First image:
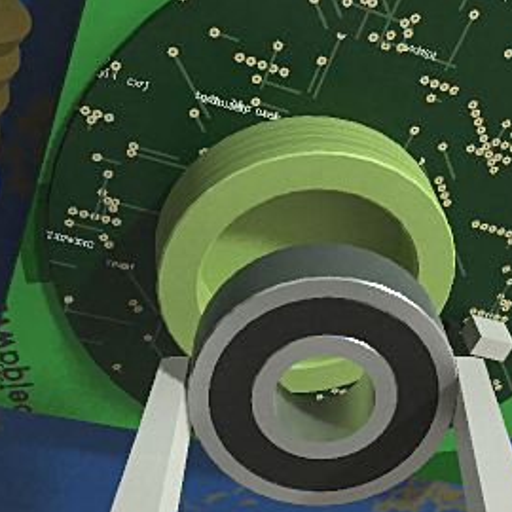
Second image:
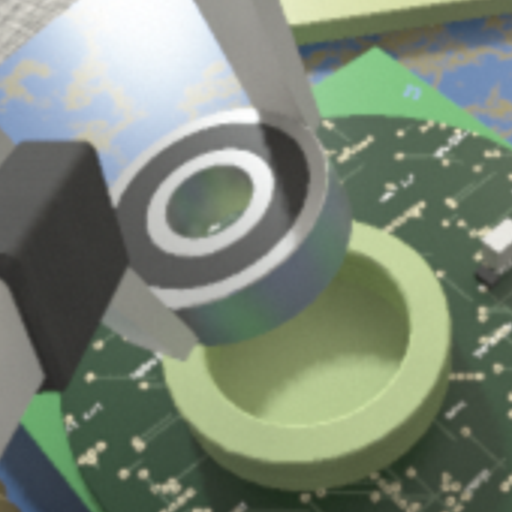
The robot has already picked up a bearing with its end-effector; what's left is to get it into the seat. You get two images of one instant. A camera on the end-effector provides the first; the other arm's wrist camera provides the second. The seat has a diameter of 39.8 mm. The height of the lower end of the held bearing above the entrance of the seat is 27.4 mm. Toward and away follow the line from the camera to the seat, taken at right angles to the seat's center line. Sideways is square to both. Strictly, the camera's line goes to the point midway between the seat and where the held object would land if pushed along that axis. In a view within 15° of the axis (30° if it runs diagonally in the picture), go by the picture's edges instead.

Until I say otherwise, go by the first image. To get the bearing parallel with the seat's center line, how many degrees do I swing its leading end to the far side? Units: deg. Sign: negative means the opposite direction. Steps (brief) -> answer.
Leading end at x=319, y=358
10 mm back along its center line: x=323, y=393
If it were straight, that would be at x=330, y=403
The difference has a component of 10.3 px to the near side
At about 4.8 px/mm, that's 10.3 / 4.8 = 2.1 mm
Its rear end leans asin(2.1 / 10) = 12° that way, so its leading end points to the far side
Final answer: -12
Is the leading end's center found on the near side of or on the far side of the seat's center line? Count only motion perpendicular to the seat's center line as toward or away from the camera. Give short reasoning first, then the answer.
The first image: leading end at x=319, y=358, seat at x=309, y=285
The second image: leading end at x=241, y=243, seat at x=307, y=329
Let g be the gap along the axis, d the offset away from the first image's camera, and s the offset to the right in the first image
s ≈ -1.1 mm
In the first image it looks 11.4 mm out along the axis: 0.62 g + 0.78 d = 11.4
In the second image it looks 16.9 mm out along the axis: 0.54 g - 0.43 d + 0.72 s = 16.9
Solving: g = 27.2 mm, d = -7.0 mm
Final answer: Near side
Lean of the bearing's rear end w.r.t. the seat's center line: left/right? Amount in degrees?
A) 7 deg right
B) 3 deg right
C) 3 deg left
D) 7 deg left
C
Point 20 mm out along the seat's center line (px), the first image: x=326, y=358
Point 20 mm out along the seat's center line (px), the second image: x=291, y=270
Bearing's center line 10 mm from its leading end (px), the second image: x=214, y=207
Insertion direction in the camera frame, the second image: [-0.02, 0.57, 0.82]
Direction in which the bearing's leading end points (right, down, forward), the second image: [0.21, 0.55, 0.81]
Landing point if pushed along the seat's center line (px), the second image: x=270, y=327
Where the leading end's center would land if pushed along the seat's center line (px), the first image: x=295, y=256
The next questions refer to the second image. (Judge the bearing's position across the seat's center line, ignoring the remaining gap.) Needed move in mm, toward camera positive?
2.9 mm
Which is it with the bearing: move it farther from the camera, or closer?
Move it closer to the camera, 2.9 mm.
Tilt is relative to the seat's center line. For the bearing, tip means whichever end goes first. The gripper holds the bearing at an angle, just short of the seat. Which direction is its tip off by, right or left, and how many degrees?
Right, 12 degrees
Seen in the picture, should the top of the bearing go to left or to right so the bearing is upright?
right
